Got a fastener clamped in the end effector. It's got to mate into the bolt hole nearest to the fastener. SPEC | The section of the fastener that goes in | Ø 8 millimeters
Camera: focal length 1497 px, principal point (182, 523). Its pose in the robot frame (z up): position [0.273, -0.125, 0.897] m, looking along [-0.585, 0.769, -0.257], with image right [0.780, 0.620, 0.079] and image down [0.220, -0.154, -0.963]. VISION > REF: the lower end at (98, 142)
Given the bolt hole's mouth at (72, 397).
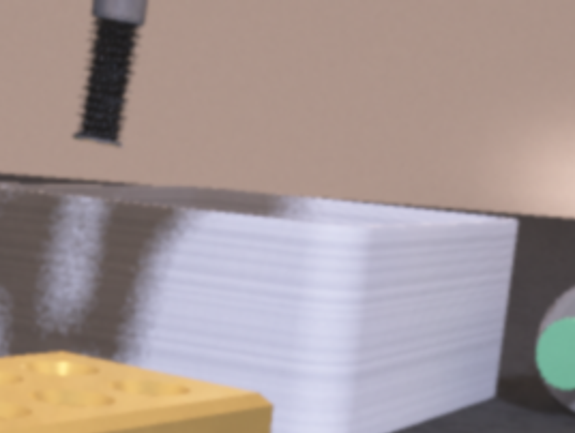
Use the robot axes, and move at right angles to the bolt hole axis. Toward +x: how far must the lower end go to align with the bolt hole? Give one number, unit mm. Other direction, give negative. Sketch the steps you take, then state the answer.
Move to the right ≈ -1.5 mm, along [0.75, 0.67, 0.00]
Move away from the viewer ≈ -1.6 mm, along [-0.67, 0.75, 0.00]
x: -1.5 × 0.75 + -1.6 × -0.67 = -0.1 mm
Answer: -0.1
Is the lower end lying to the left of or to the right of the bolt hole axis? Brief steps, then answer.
Lower end at (98, 142), bolt hole at (72, 397)
Gap along the axis ≈ 37.3 mm
Pushed straight in, it lands at (82, 396)
Its miss has a component of 9.8 px to the right
Scale that way ≈ 6.66 px/mm
Offset = 9.8 / 6.66 = 1.5 mm
Answer: right
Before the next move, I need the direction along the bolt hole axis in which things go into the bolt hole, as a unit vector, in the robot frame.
[0.00, 0.00, -1.00]
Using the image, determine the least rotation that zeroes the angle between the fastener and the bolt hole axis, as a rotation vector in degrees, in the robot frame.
[3, -5, 0]
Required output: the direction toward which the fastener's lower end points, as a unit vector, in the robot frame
[-0.08, -0.06, -1.00]
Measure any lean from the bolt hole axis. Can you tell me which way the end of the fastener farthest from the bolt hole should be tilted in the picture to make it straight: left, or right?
Left
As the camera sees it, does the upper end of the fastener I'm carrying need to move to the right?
No
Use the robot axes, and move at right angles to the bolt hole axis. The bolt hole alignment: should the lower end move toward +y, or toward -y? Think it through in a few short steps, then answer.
Move to the right ≈ -1.5 mm, along [0.75, 0.67, 0.00]
Move away from the viewer ≈ -1.6 mm, along [-0.67, 0.75, 0.00]
y: -1.5 × 0.67 + -1.6 × 0.75 = -2.2 mm
Answer: -y
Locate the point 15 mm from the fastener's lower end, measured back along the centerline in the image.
(115, 35)
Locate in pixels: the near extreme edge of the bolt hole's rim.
(71, 403)
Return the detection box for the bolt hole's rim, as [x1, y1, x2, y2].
[41, 391, 103, 404]
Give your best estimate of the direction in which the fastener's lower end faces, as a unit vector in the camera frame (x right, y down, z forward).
[-0.18, 0.95, 0.26]
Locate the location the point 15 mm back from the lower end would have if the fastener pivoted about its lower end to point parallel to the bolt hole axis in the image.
(105, 34)
